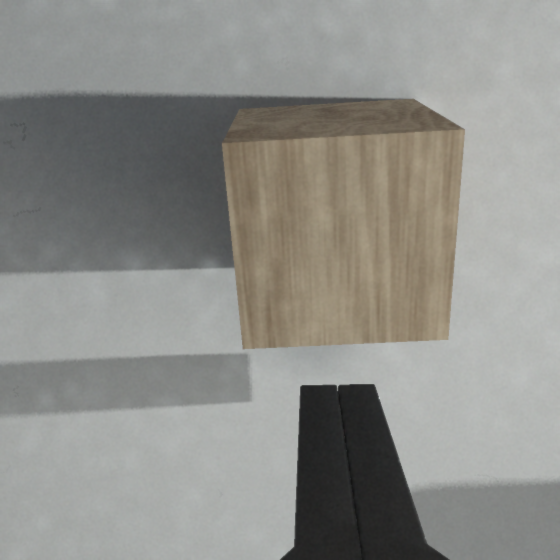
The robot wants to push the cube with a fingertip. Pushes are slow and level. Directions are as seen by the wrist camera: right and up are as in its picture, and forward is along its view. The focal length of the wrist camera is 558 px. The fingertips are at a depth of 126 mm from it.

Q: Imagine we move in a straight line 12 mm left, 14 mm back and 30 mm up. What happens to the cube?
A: It slides, and turns clockwise by about 10° (seen from above).
